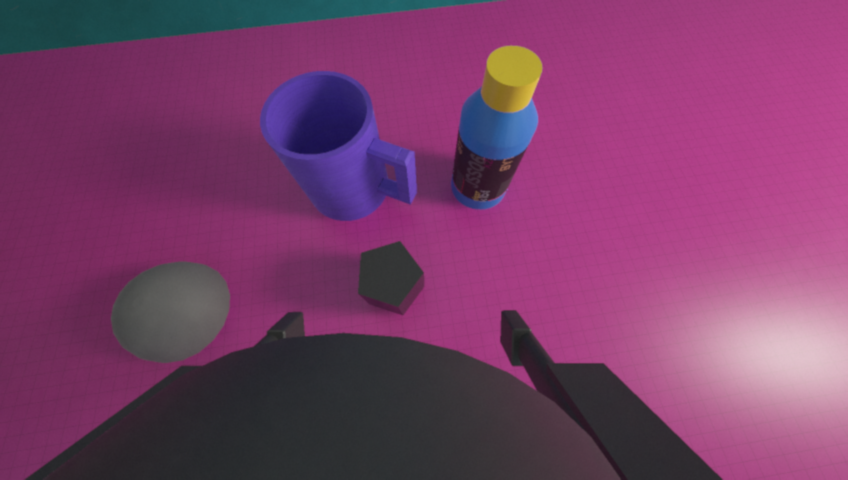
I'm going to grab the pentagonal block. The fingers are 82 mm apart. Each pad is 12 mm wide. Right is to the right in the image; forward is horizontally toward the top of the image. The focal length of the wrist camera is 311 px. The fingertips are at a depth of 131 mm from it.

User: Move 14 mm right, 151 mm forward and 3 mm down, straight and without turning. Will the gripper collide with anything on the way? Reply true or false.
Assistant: true

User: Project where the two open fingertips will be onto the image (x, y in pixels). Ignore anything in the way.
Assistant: (364, 68) and (501, 66)
